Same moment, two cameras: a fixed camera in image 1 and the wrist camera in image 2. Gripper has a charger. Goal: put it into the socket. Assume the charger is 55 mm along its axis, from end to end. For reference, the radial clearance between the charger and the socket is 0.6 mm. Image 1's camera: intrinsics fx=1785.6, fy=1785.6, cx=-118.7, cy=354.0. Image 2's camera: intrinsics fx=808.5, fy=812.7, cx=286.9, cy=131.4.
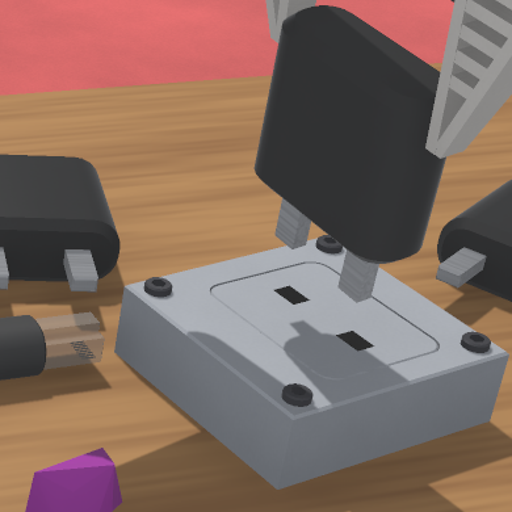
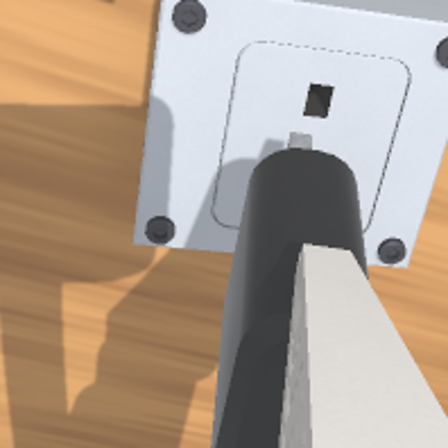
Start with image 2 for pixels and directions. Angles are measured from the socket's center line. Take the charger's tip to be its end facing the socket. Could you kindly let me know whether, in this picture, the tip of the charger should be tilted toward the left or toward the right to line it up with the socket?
The tip should be tilted toward the left.

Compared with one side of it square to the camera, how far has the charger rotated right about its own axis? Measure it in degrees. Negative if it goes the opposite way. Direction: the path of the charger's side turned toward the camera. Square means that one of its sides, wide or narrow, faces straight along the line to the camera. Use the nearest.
10.8

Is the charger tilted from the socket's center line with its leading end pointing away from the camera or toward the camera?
toward

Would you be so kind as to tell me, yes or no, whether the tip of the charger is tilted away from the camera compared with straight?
No

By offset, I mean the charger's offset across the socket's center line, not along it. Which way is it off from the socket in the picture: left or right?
Left

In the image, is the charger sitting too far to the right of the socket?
No
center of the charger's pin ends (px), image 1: [321, 267]
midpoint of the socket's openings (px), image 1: [322, 317]
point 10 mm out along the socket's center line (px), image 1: [331, 279]
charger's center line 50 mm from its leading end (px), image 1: [366, 72]
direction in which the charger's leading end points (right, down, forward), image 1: [-0.03, 0.77, 0.63]
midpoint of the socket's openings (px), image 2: [308, 147]
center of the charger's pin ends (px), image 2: [286, 192]
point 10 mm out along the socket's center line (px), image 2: [314, 172]
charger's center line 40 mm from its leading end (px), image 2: [286, 353]
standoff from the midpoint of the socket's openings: 15.4 mm
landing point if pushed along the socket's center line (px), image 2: [279, 151]
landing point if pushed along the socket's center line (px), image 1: [308, 326]
